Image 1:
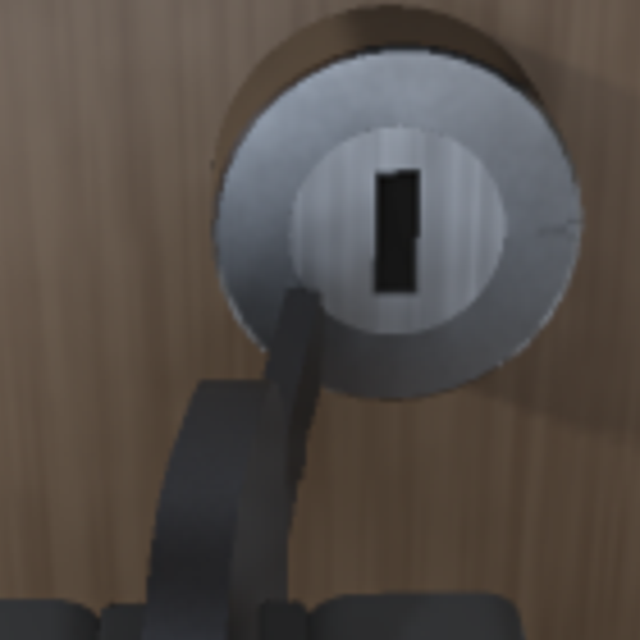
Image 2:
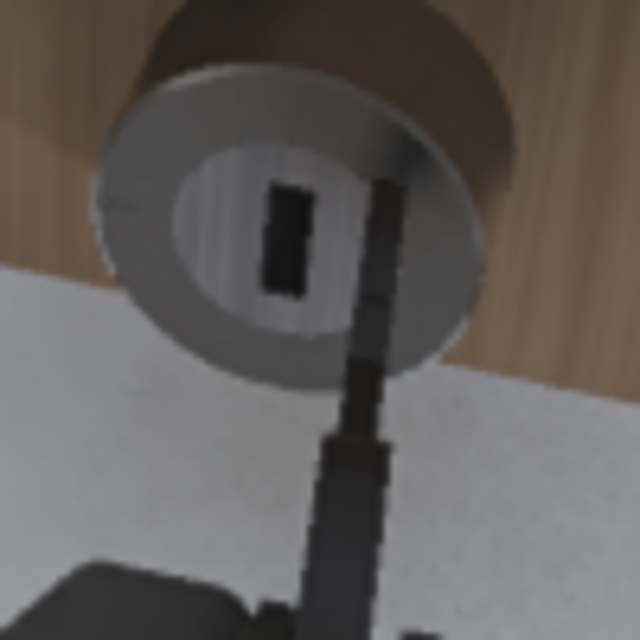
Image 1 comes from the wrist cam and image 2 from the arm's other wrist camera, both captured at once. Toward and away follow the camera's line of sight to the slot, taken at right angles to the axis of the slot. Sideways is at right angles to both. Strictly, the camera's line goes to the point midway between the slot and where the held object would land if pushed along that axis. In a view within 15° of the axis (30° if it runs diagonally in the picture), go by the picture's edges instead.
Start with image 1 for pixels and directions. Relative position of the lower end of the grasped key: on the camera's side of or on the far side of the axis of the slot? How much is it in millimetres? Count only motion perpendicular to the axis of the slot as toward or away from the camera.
Far side, 4 mm

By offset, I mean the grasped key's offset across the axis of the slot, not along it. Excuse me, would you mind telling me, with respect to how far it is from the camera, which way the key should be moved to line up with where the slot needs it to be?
Nearer the camera

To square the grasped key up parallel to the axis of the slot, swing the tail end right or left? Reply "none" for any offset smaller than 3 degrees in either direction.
Right

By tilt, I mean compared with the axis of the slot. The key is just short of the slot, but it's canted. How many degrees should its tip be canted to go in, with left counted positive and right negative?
+7°
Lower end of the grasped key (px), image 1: x=308, y=326
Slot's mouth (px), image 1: x=396, y=233
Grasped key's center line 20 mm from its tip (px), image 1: x=274, y=469
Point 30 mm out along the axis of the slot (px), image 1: x=446, y=439
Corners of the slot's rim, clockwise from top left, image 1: x=374, y=170, x=421, y=169, x=417, y=293, x=373, y=294
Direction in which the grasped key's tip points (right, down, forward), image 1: [0.12, -0.48, 0.87]
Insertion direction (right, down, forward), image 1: [0.00, -0.47, 0.88]
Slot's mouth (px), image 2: x=287, y=241
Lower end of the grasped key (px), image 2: x=387, y=196
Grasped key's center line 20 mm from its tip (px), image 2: x=357, y=433
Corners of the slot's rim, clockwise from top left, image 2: x=268, y=179, x=317, y=190, x=305, y=300, x=258, y=290
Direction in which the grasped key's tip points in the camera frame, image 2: [0.00, -0.68, 0.73]
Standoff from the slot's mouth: 1 mm
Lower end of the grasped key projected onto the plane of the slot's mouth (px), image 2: x=392, y=184
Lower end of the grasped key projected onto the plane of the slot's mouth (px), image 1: x=307, y=319
